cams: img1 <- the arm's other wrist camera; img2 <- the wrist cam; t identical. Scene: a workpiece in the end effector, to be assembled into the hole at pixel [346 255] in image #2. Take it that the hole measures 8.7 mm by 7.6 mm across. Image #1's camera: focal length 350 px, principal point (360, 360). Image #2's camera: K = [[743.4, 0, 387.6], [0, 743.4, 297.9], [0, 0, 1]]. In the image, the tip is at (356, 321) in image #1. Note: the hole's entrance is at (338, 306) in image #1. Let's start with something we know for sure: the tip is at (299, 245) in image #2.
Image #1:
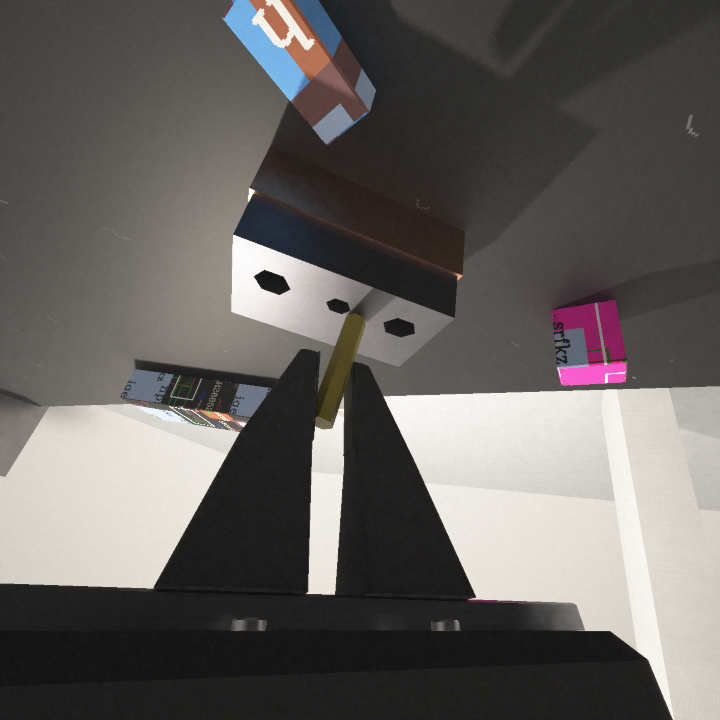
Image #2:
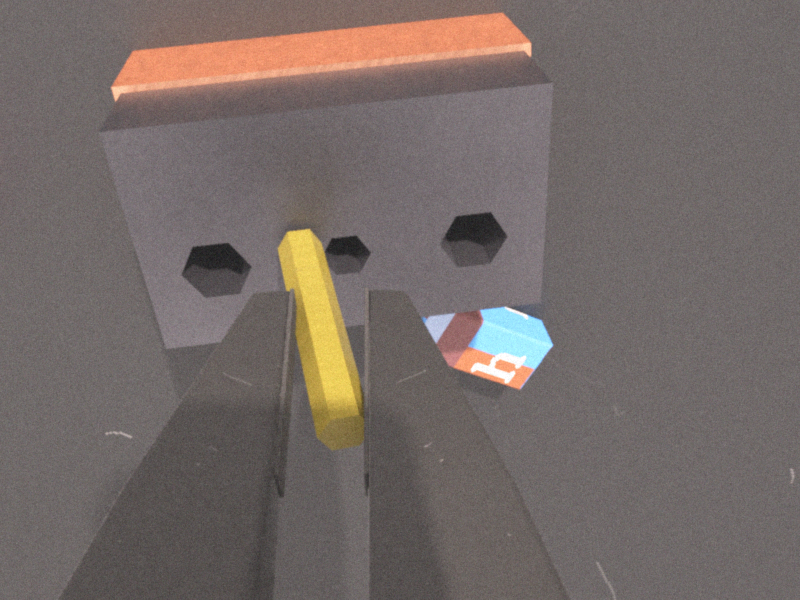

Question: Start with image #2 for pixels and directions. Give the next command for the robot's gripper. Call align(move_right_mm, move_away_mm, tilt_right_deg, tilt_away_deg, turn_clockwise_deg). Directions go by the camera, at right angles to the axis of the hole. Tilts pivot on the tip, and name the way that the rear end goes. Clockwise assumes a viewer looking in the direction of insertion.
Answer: align(7.9, 3.0, -7, -8, -4)
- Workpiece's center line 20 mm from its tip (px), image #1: (340, 365)
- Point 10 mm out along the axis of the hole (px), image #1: (332, 331)
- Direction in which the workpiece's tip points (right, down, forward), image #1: [0.24, -0.77, 0.60]
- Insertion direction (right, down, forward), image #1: [0.18, -0.87, 0.46]
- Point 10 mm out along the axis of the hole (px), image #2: (350, 287)
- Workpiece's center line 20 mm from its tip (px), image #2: (319, 325)
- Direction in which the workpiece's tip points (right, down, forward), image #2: [-0.23, -0.66, 0.72]
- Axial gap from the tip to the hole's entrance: 0.8 mm
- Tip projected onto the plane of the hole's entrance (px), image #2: (299, 243)
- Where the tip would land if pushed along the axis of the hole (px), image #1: (356, 319)
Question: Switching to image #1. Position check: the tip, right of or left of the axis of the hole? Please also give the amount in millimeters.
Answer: 7.0 mm right
